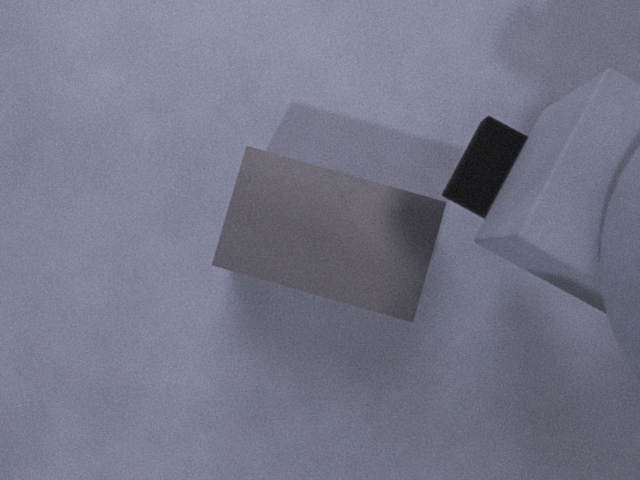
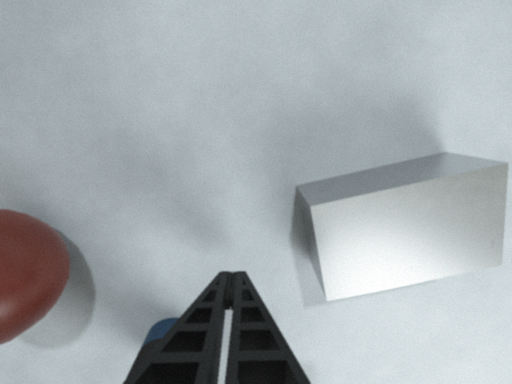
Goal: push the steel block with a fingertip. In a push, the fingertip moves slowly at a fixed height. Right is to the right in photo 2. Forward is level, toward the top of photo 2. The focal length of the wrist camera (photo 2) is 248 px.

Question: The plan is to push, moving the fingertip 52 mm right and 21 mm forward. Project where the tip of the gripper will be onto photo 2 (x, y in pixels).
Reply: [332, 240]

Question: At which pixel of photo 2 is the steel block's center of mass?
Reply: [389, 221]

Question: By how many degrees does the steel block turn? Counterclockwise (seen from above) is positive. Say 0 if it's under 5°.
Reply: 0

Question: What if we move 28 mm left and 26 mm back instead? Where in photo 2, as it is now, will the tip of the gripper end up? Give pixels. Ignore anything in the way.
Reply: [183, 317]
